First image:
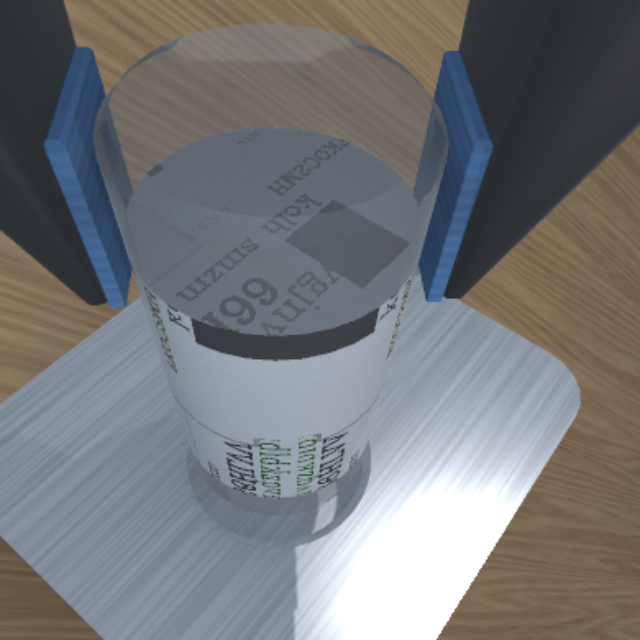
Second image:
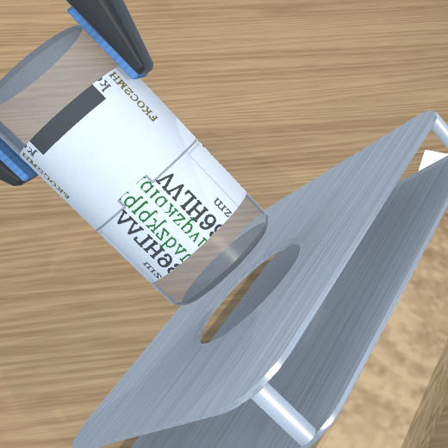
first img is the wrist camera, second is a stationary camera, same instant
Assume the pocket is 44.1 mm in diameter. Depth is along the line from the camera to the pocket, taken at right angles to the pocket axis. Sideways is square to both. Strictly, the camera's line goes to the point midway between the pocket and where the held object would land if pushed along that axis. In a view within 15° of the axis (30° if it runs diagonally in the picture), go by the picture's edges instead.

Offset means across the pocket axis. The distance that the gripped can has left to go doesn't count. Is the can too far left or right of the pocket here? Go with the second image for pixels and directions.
right
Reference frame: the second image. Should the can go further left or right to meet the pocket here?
left
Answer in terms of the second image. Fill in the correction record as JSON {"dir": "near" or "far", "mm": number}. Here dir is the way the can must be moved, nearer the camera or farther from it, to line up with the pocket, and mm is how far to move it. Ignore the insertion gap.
{"dir": "far", "mm": 0.8}
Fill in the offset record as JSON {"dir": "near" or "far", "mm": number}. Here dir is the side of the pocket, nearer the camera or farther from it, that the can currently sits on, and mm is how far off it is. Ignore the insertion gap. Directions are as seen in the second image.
{"dir": "near", "mm": 0.8}
